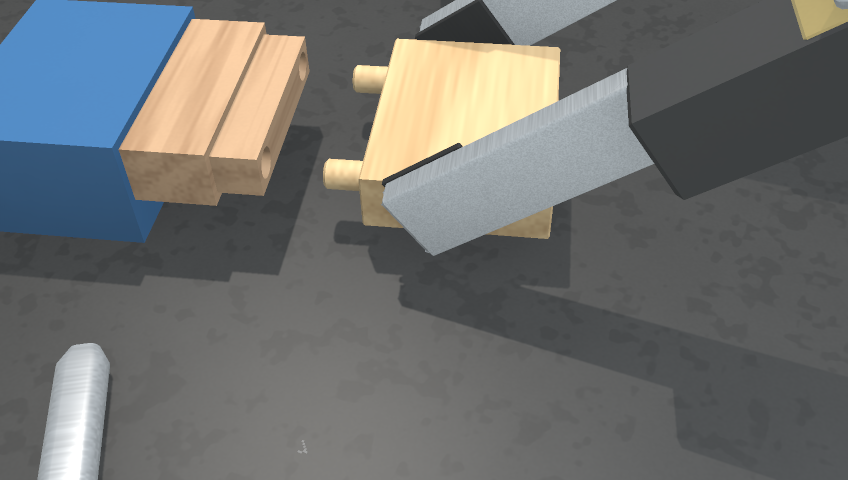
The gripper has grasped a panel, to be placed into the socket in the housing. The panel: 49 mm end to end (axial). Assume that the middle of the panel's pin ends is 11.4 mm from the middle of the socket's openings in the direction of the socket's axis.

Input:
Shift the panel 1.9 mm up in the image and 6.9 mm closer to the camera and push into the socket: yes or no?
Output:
Yes. It's already straight, so go ahead.
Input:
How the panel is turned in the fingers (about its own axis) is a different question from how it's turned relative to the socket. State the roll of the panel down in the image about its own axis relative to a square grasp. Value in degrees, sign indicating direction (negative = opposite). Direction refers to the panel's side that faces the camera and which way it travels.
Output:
0
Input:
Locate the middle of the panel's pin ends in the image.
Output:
(341, 123)
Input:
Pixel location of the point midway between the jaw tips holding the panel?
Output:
(422, 129)
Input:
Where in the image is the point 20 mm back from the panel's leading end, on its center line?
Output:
(427, 128)
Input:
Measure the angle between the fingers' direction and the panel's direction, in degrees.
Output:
35
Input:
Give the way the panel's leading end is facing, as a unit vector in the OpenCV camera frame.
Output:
[-0.99, -0.08, 0.10]
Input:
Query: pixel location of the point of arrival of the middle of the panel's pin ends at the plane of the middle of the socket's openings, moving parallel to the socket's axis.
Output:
(293, 120)
